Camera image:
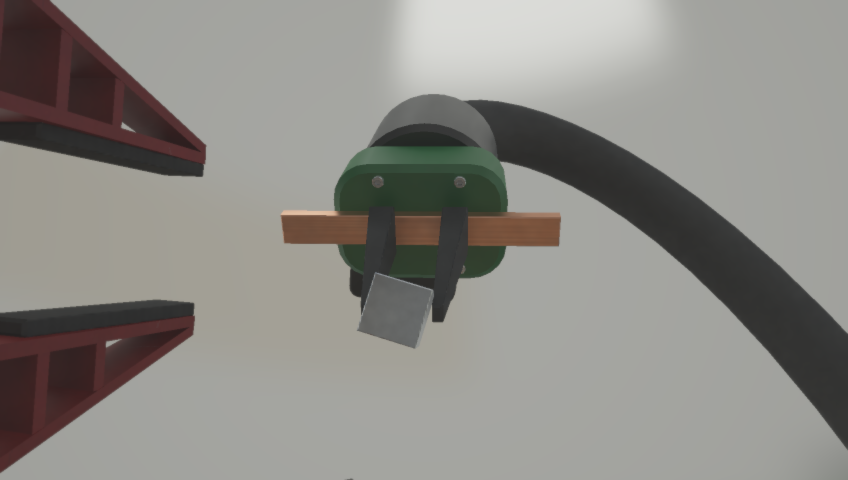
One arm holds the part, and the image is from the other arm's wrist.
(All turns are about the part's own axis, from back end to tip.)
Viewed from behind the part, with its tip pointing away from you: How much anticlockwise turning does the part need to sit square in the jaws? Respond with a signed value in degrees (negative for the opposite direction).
-16.0
